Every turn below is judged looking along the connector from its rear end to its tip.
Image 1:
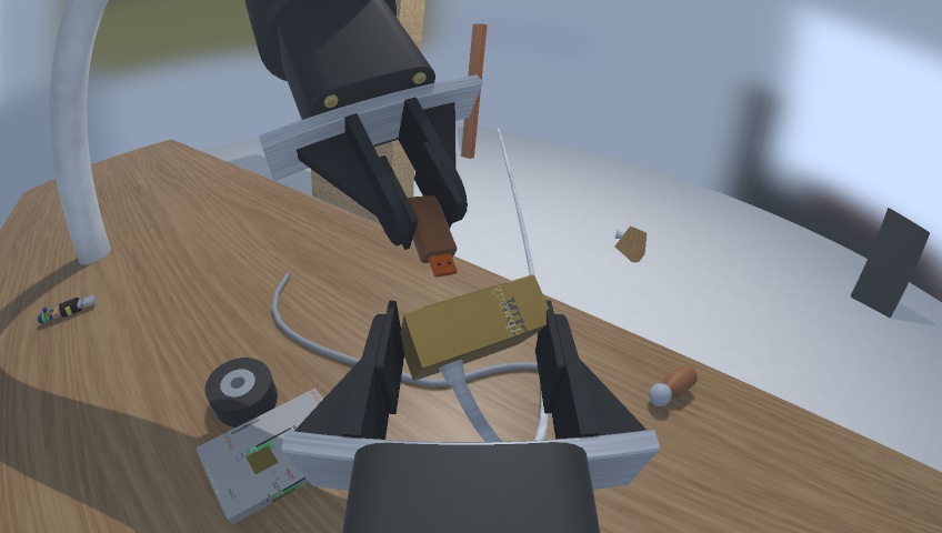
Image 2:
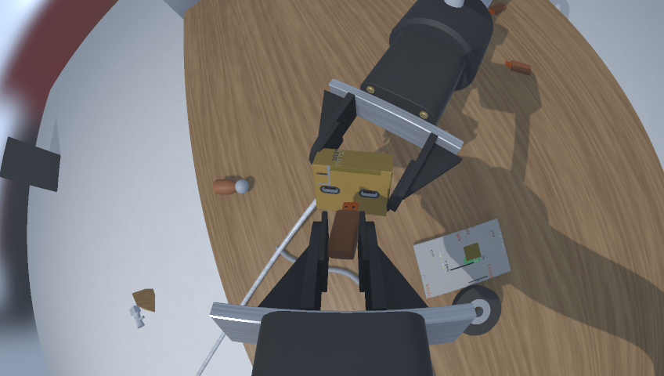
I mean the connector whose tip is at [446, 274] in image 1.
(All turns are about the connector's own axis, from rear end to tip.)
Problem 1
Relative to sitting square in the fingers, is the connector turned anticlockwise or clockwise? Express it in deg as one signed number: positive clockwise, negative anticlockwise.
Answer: -12
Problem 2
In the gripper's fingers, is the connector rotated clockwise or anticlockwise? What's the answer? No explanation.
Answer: Anticlockwise
